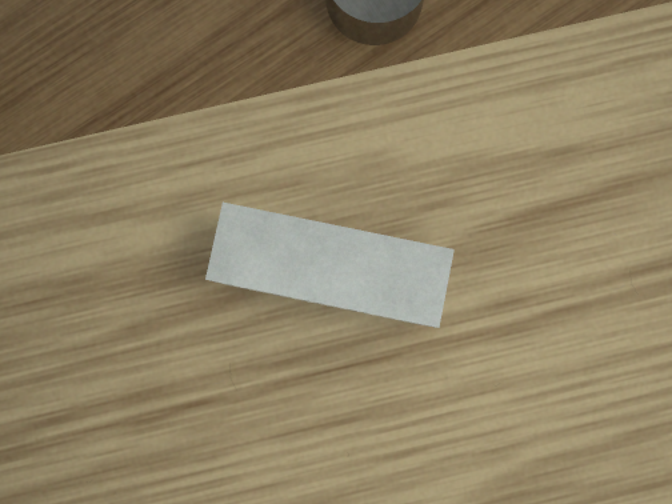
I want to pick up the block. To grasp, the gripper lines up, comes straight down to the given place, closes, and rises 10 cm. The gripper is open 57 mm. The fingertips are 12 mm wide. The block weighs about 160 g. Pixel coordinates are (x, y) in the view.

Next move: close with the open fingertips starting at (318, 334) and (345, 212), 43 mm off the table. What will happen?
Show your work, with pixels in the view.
Way in: clear.
The fingers overlap it by 5 mm from their tips.
Width at the pads: 35 mm
Once gripped, the pads press on it head-on.
Weight: about 160 g
Center of mass: (330, 268), 2 mm horizontally from the middle of where it's gripped
The pads can hold that.
Answer: It's held firmly, and lifts cleanly.
